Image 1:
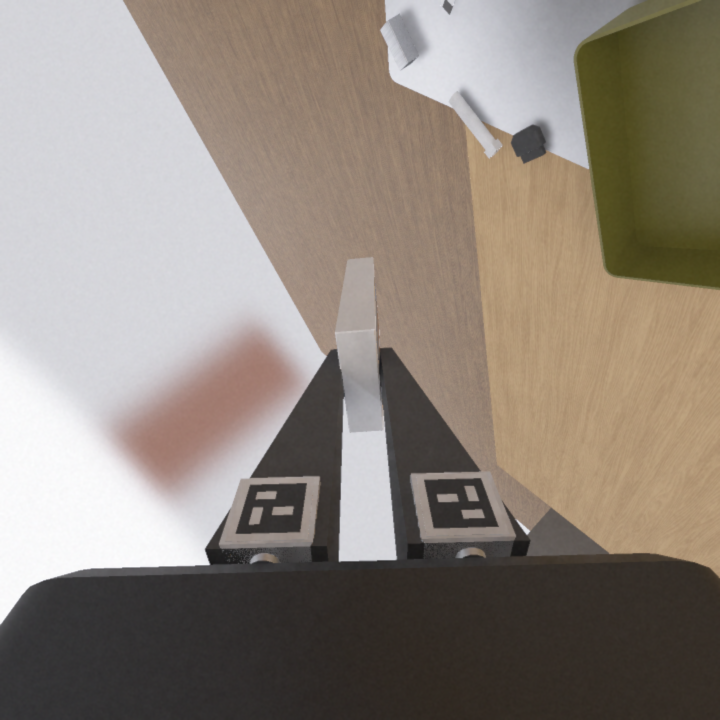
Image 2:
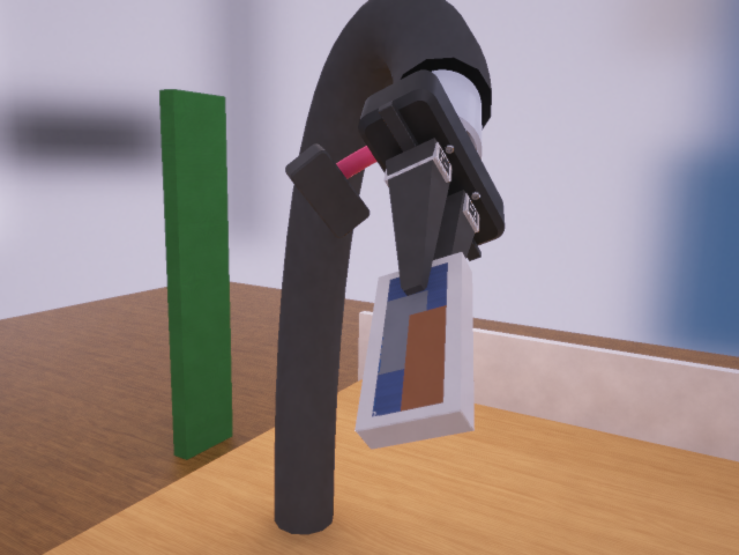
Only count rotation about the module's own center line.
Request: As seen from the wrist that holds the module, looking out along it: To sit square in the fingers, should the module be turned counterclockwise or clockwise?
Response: clockwise
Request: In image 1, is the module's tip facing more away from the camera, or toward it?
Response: away
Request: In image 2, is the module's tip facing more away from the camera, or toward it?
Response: toward
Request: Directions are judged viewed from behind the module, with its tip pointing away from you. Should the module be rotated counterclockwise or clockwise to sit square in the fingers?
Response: clockwise
